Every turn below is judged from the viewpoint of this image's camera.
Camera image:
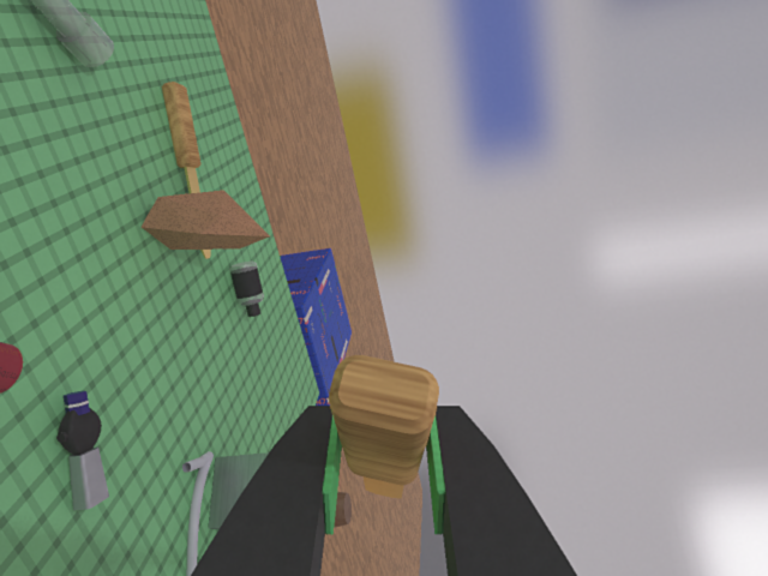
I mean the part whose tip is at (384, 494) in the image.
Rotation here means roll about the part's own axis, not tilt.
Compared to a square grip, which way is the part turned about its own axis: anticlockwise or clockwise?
clockwise

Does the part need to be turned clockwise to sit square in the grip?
no
